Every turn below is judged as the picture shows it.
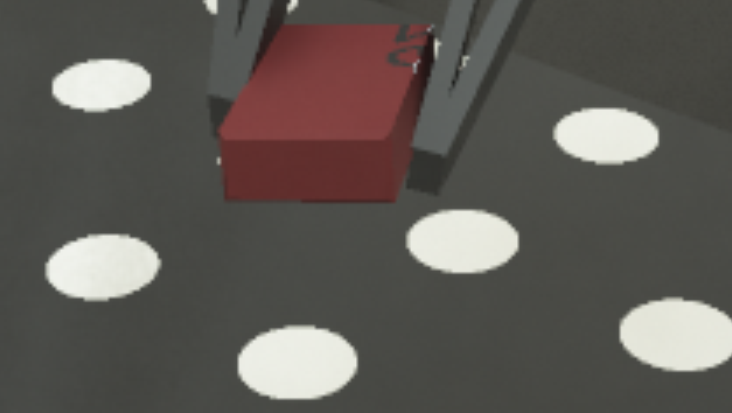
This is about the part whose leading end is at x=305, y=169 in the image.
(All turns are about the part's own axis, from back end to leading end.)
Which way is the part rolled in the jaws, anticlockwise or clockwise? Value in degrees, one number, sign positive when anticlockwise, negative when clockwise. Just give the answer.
16
